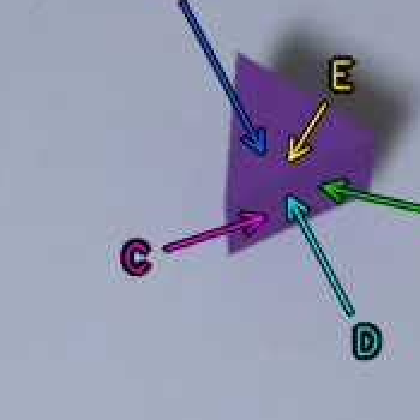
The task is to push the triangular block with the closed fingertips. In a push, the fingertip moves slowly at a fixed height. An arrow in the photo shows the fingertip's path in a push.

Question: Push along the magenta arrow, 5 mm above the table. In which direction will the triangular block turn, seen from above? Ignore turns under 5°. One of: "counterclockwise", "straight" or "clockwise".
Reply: counterclockwise
